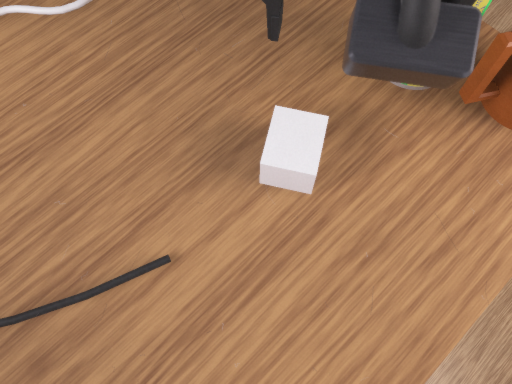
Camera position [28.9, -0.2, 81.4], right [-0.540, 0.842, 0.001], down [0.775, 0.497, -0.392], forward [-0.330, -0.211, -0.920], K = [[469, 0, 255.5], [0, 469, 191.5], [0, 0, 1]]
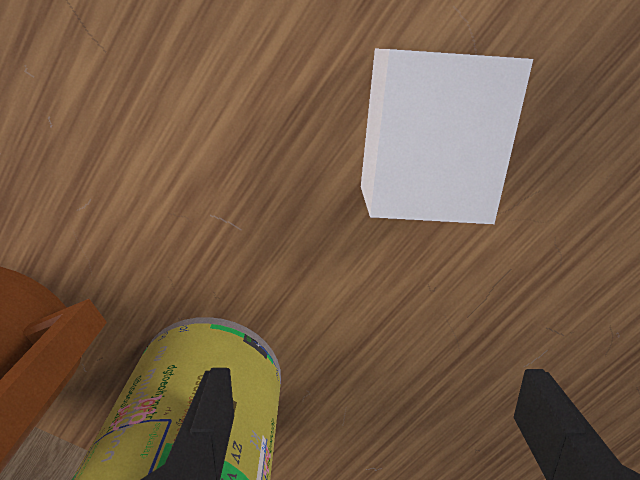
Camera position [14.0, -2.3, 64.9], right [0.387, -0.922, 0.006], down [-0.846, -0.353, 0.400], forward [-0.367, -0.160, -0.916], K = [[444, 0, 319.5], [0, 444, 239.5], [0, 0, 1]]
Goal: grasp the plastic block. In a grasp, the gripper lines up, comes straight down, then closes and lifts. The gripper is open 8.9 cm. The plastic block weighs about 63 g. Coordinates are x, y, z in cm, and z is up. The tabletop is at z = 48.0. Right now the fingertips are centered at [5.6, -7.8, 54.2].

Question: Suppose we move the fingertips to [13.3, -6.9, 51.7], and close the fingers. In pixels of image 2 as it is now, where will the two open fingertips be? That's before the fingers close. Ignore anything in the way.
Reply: [301, 137] and [602, 139]

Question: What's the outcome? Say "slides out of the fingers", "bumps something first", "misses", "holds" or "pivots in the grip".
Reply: misses

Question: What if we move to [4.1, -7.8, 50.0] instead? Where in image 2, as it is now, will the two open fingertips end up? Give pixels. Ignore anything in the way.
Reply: [238, 346] and [455, 347]

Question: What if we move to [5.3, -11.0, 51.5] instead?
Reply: [323, 373] and [557, 374]
